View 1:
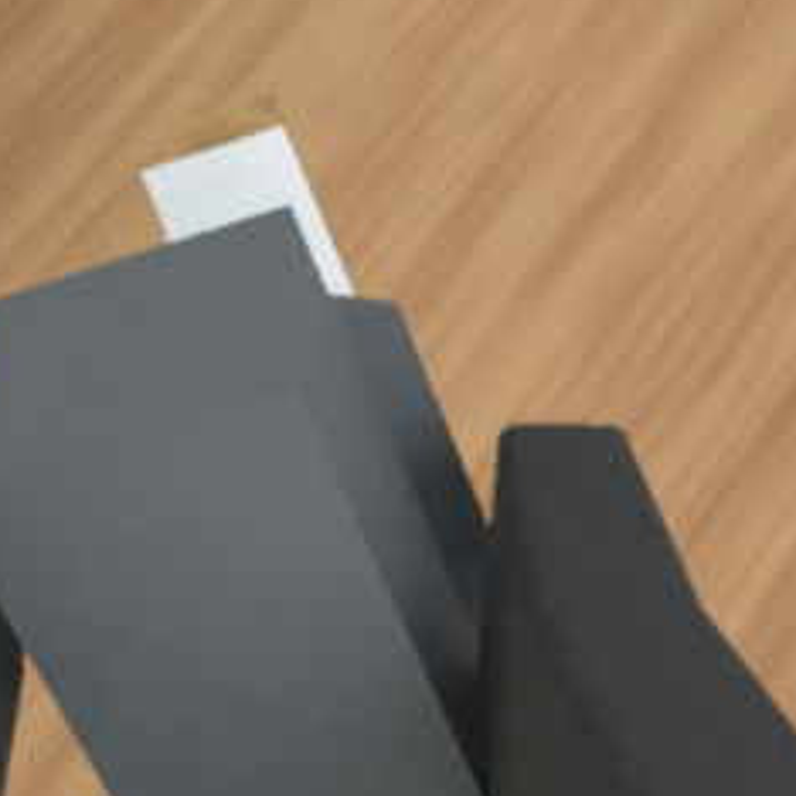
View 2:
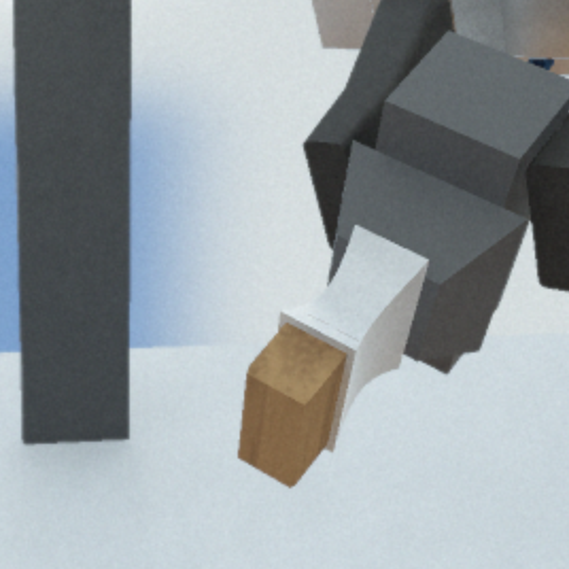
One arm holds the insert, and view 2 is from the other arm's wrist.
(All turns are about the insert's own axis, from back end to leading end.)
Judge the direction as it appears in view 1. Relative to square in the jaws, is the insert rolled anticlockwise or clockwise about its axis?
Anticlockwise
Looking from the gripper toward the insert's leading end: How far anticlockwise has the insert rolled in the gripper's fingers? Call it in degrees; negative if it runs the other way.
+22
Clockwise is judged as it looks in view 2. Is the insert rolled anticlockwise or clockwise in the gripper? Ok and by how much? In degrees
Clockwise, 22°
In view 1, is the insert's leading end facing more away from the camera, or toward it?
Away
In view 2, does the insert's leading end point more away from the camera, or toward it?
Toward
